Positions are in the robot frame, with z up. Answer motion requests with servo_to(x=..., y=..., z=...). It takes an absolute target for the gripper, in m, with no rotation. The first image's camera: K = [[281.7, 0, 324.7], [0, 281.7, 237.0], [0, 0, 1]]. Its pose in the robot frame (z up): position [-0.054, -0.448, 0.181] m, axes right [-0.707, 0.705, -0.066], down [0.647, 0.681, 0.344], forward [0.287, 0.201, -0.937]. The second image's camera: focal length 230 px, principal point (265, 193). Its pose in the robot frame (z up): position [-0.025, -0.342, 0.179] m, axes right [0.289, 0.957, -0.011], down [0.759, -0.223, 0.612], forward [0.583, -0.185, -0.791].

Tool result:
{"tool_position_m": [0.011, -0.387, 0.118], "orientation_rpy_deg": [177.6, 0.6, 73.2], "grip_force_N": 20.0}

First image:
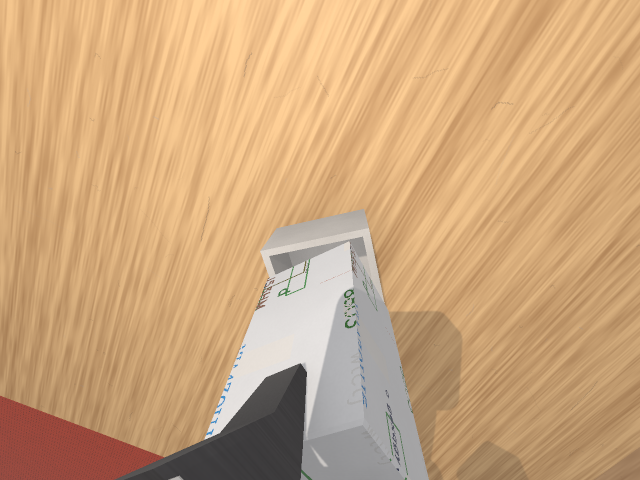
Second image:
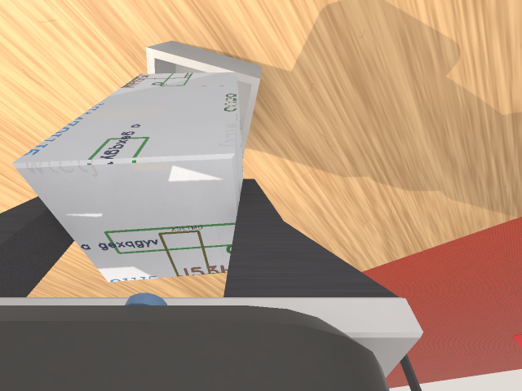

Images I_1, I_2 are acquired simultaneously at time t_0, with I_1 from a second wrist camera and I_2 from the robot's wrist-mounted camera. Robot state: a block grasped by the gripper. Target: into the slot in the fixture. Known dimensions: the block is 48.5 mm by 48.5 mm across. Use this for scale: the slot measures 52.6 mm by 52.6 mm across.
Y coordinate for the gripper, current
-0.387 m
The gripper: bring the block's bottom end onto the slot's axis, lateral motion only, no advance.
servo_to(x=0.013, y=-0.388, z=0.118)
